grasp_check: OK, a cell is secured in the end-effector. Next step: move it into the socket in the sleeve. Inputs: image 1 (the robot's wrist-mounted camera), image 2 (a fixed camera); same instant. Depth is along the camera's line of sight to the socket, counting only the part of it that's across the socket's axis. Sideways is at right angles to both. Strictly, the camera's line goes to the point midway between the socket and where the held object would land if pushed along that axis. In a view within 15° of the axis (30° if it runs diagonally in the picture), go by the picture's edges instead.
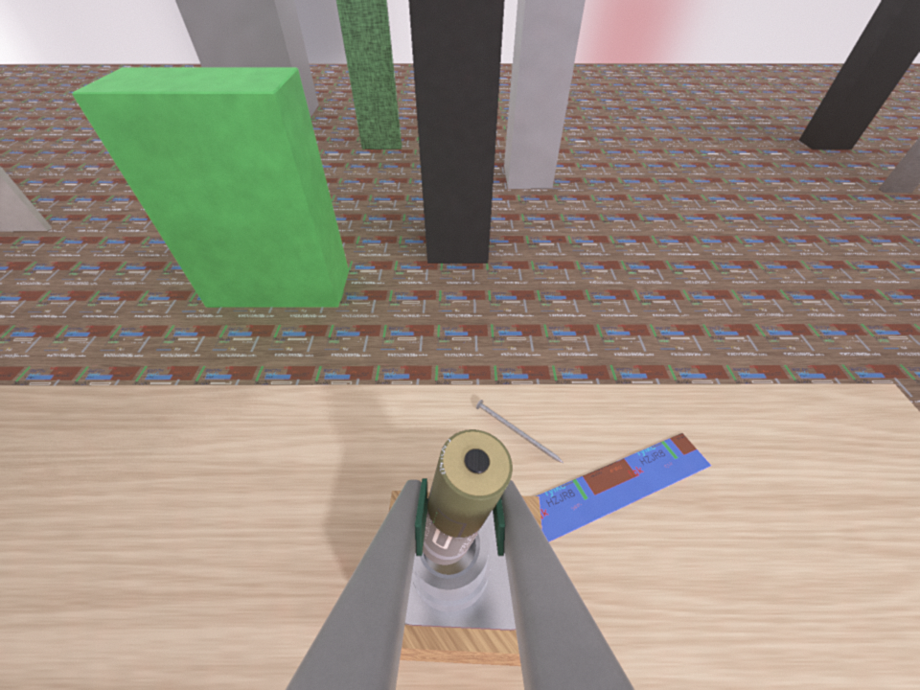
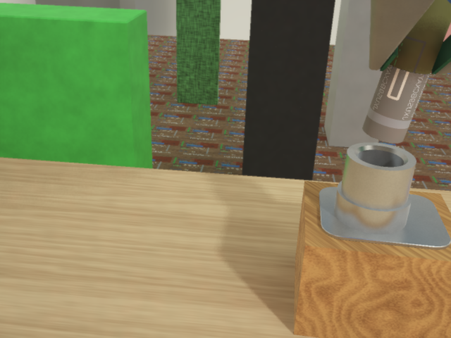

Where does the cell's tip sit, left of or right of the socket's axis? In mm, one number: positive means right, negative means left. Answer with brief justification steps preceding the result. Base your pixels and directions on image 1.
Tip at [444, 536], socket at [449, 543]
Gap along the axis ≈ 12.3 mm
Pushed straight in, it lands at [445, 545]
Its miss has a component of 4.0 px left
Scale that way ≈ 2.32 px/mm
Offset = 4.0 / 2.32 = 1.7 mm
Answer: -1.7
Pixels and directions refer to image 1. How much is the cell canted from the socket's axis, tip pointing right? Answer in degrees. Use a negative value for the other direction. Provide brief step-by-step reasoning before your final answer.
Tip at [444, 536]
50 mm back along its center line: [464, 489]
If it were straight, that would be at [439, 486]
The difference has a component of 24.4 px right
At about 3.15 px/mm, that's 24.4 / 3.15 = 7.7 mm
Its top leans asin(7.7 / 50) = 9° that way, so its tip points left
Answer: -9
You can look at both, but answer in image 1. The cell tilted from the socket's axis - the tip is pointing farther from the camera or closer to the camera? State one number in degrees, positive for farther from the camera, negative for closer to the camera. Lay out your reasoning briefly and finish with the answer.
Tip at [444, 536]
50 mm back along its center line: [464, 489]
If it were straight, that would be at [439, 486]
The difference has a component of 5.1 px closer to the camera
At about 3.08 px/mm, that's 5.1 / 3.08 = 1.7 mm
Its top leans asin(1.7 / 50) = 2° that way, so its tip points farther from the camera
Answer: 2
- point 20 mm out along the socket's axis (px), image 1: [448, 527]
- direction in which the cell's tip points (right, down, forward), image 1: [-0.16, 0.65, 0.74]
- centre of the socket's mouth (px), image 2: [381, 155]
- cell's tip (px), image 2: [382, 134]
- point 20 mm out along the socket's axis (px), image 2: [388, 119]
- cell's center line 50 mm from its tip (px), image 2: [419, 37]
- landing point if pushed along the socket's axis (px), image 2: [378, 156]
